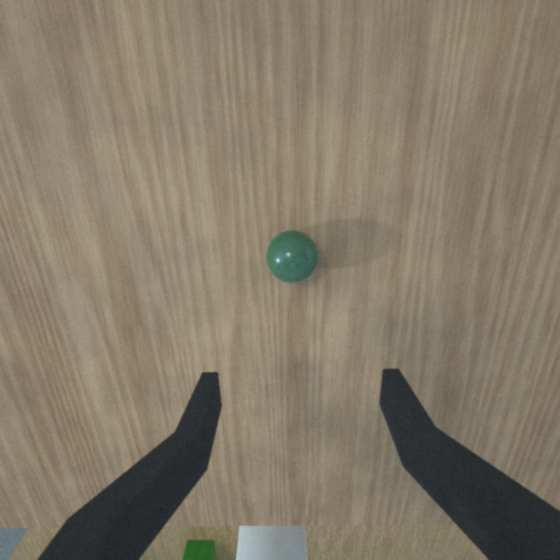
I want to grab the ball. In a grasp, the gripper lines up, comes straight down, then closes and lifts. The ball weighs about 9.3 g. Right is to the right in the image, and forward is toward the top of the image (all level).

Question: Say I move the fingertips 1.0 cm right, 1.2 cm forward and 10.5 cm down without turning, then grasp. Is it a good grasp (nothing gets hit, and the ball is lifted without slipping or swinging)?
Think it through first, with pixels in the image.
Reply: Open fingertips: (263, 261) and (353, 259)
Their height above the table: 0.2 cm
Way in: clear.
The fingers overlap it by 2.9 cm from their tips.
Width at the pads: 3.0 cm
Once gripped, the pads press on it head-on.
Weight: about 9.3 g
Center of mass: (292, 256), 0.8 cm horizontally from the middle of where it's gripped
The pads can hold that.
Answer: Yes.

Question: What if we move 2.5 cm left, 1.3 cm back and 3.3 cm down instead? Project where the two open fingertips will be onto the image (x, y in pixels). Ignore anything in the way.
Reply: (180, 363) and (303, 360)

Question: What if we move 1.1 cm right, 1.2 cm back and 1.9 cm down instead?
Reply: (256, 383) and (392, 380)

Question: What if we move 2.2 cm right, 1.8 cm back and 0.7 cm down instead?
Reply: (280, 415) and (425, 413)

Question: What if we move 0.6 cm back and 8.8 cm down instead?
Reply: (245, 298) and (339, 295)
